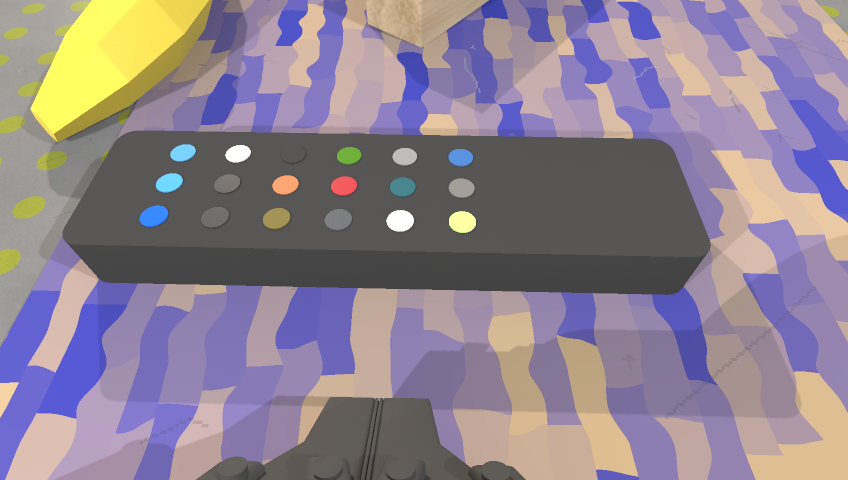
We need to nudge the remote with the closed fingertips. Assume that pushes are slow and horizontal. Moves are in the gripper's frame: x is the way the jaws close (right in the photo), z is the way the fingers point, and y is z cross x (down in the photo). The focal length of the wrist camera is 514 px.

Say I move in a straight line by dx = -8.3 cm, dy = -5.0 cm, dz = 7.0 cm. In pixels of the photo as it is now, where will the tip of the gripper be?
[134, 145]

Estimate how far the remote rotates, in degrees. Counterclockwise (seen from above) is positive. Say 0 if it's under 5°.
-24
